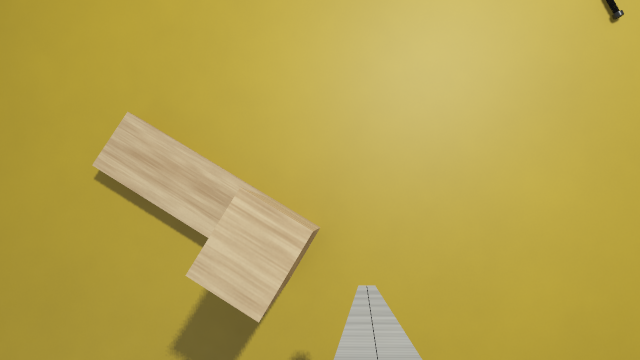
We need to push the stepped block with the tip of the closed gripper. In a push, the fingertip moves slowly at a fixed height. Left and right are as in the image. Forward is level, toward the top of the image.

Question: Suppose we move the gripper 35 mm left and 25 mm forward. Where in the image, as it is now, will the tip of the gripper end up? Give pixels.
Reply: [255, 220]

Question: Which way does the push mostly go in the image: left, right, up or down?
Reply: left

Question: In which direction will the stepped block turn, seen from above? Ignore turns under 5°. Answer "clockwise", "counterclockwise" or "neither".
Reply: counterclockwise

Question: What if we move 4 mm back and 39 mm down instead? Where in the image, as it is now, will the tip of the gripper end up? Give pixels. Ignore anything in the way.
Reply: [357, 291]

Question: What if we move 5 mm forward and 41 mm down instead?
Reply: [356, 268]

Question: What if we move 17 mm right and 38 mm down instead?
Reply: [398, 281]

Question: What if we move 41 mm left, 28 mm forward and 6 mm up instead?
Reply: [235, 212]

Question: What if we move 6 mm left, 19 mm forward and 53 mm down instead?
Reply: [342, 234]

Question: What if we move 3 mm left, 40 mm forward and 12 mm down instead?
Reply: [351, 178]

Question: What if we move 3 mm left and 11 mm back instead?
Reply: [356, 336]
